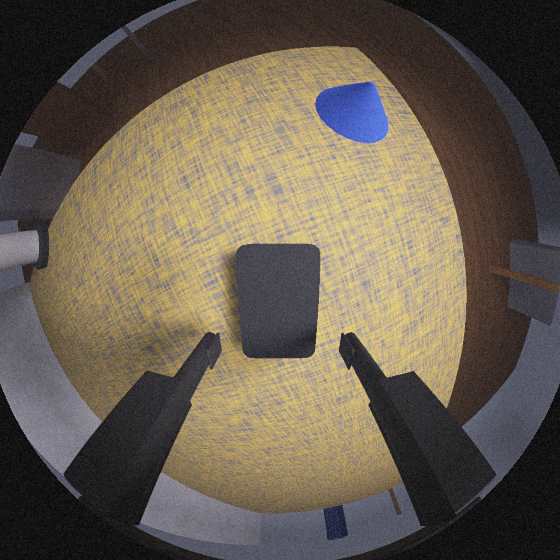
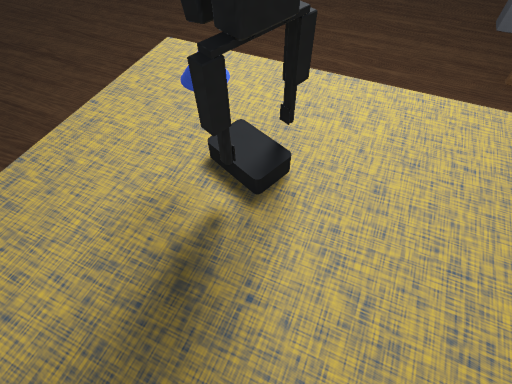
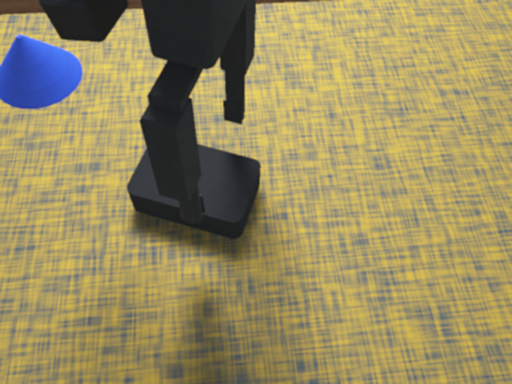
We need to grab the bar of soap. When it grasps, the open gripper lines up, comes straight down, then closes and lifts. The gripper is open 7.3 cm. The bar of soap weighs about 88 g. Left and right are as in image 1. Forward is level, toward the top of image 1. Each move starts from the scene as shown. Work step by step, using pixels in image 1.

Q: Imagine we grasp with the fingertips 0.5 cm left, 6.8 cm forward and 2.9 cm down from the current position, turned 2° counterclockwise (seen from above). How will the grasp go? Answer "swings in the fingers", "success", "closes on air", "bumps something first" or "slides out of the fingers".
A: Open fingertips: (220, 231) and (327, 227)
Their height above the table: 1.6 cm
Way in: clear.
Between the pads: nothing. They close 0.3 cm to the side of it.
Answer: closes on air

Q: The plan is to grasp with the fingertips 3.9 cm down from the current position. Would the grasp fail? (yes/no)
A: Open fingertips: (234, 317) and (325, 317)
Their height above the table: 0.6 cm
Way in: clear.
The fingers overlap it by 1.8 cm from their tips.
Width at the pads: 5.3 cm
Once gripped, the pads press on it head-on.
Weight: about 88 g
Center of mass: (278, 301), 1.5 cm horizontally from the middle of where it's gripped
The pads can hold that.
Answer: no

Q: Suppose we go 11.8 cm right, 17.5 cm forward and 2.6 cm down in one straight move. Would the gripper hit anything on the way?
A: Path of the gripper's tip: (280, 343) to (411, 125)
Height above the table: 4.5 cm to 1.9 cm
After 19.6 cm, a finger hits the cone at (364, 114).
Answer: Yes

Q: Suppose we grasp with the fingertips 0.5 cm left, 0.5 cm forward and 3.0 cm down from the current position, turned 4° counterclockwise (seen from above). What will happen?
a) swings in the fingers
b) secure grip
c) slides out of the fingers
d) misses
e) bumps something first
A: Open fingertips: (225, 318) and (322, 313)
Their height above the table: 1.5 cm
Way in: clear.
The fingers overlap it by 1.0 cm from their tips.
Width at the pads: 5.4 cm
Once gripped, the pads press on it head-on.
Weight: about 88 g
Center of mass: (278, 301), 1.0 cm horizontally from the middle of where it's gripped
The pads can hold that.
Answer: b

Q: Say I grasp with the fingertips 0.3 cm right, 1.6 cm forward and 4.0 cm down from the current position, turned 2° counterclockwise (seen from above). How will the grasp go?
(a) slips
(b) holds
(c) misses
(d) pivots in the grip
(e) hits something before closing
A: Open fingertips: (237, 299) and (330, 296)
Their height above the table: 0.5 cm
Way in: clear.
The fingers overlap it by 2.0 cm from their tips.
Width at the pads: 5.3 cm
Once gripped, the pads press on it head-on.
Weight: about 88 g
Center of mass: (278, 301), 0.0 cm horizontally from the middle of where it's gripped
The pads can hold that.
Answer: b
